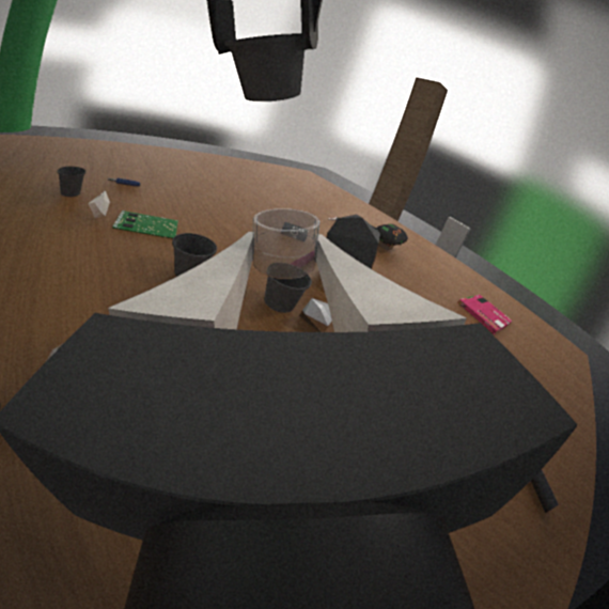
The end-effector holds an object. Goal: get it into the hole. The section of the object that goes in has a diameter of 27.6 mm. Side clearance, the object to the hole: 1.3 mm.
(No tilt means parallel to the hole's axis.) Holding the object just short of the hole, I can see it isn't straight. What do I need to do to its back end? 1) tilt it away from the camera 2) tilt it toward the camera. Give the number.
1
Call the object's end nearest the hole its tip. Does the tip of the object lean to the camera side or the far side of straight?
It leans to the far side, by 18°.
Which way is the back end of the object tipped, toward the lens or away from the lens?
Toward the lens
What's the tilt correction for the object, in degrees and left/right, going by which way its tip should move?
7° left
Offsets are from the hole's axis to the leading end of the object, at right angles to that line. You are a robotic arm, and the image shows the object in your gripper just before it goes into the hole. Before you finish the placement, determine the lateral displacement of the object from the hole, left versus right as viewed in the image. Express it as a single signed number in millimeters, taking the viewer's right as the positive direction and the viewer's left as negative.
-9 mm
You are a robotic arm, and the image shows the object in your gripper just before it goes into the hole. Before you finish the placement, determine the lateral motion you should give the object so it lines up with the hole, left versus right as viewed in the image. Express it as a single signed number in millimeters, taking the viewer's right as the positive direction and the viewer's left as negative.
+9 mm
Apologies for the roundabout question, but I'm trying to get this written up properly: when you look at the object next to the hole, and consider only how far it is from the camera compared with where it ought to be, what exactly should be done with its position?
Move it closer to the camera
